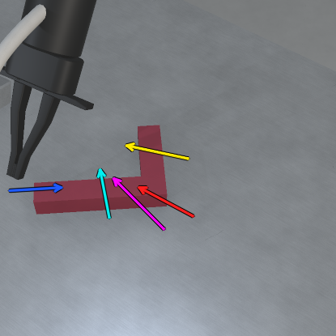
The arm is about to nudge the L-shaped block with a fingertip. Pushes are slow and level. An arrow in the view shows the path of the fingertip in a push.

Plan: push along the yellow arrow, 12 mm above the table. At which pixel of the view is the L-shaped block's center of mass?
(117, 181)

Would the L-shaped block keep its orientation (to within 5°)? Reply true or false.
false
